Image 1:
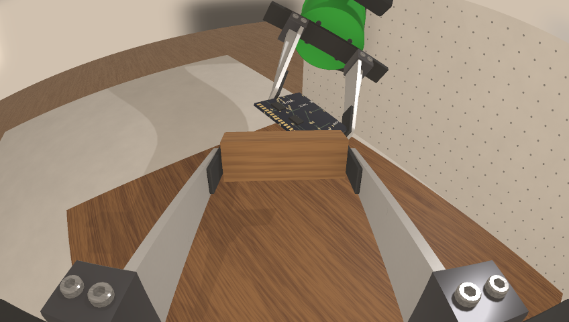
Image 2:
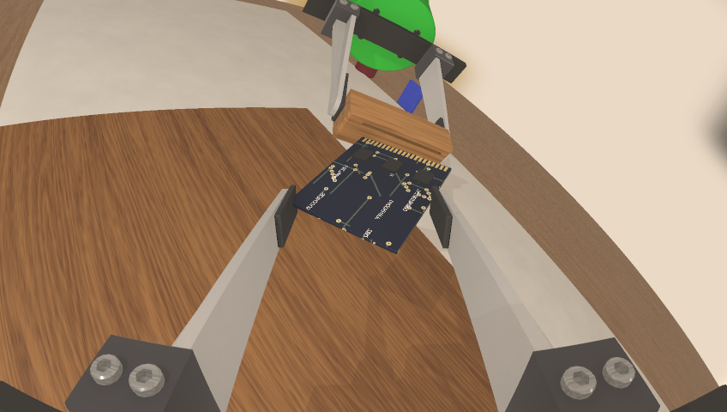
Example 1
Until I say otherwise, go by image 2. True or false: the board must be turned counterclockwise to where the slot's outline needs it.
False
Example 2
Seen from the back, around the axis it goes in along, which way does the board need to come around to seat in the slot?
Clockwise
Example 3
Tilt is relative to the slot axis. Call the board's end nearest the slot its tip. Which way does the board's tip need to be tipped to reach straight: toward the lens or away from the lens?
Toward the lens, by 21°.
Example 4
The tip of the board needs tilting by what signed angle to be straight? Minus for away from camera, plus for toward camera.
+21°
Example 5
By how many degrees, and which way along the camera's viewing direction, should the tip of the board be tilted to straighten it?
21° toward the camera
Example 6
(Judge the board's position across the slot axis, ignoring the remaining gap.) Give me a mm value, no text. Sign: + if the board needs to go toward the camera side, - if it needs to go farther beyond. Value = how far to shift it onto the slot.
-3.7
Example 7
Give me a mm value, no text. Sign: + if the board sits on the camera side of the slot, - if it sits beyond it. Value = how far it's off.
3.7
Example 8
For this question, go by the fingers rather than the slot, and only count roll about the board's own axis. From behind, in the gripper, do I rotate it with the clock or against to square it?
against
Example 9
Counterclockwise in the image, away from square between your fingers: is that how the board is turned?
No
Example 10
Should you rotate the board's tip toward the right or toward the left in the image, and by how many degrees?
Toward the left, 28°
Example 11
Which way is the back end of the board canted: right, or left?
It's canted left.
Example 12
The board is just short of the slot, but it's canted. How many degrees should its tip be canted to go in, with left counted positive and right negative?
+28°
